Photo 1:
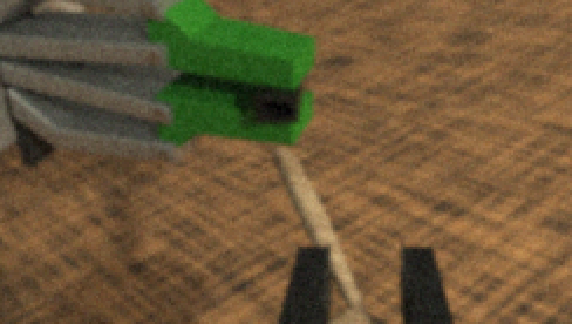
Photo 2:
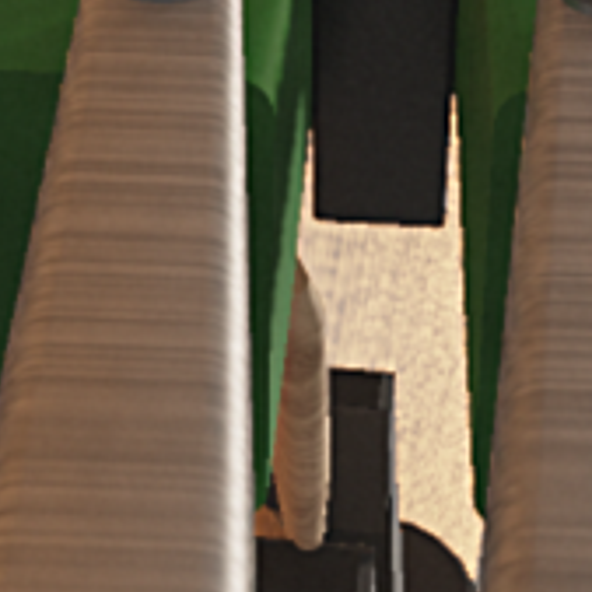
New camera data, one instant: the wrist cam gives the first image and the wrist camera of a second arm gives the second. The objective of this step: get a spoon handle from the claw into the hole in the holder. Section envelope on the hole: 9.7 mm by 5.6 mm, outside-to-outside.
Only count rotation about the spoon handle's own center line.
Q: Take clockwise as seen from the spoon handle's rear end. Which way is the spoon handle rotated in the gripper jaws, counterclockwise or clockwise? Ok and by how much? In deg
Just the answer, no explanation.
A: clockwise, 32 deg
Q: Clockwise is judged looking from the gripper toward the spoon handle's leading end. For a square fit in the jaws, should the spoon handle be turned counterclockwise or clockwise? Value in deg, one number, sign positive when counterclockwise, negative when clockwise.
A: 32
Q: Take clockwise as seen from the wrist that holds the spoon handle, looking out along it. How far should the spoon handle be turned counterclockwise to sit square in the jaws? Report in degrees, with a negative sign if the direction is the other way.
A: 32
